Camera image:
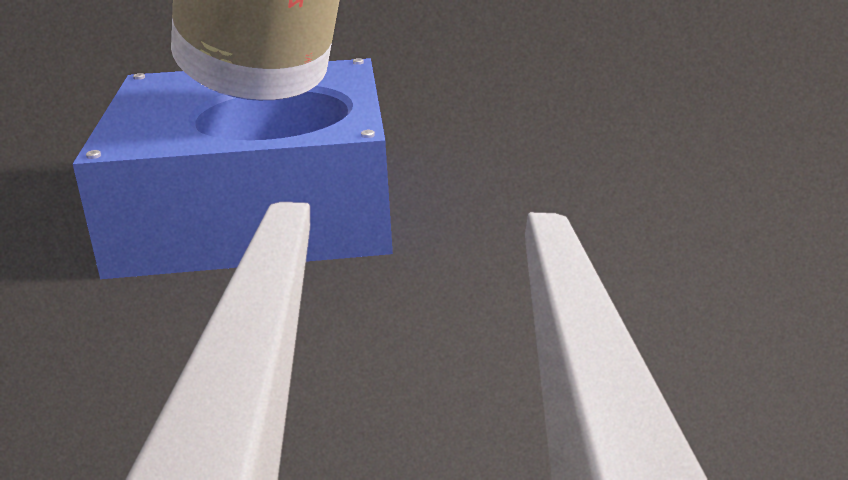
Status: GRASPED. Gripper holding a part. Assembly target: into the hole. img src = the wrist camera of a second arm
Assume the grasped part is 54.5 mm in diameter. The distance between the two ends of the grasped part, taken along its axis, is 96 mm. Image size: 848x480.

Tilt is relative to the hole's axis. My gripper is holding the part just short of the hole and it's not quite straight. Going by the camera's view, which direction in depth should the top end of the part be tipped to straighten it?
Away from the camera
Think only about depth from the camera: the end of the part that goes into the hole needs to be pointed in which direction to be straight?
Toward the camera
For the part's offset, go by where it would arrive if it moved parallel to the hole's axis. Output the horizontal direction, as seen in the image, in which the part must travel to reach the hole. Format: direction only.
right
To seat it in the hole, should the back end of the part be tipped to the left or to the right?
left
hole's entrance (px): x=271, y=110
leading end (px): x=250, y=57
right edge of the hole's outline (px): x=347, y=102
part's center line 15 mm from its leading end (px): x=254, y=21
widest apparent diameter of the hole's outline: 153 px
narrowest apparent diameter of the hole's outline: 50 px
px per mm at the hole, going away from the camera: 0.9
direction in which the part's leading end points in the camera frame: [-0.23, 0.71, 0.67]
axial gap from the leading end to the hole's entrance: 19.8 mm
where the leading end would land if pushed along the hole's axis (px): x=257, y=110
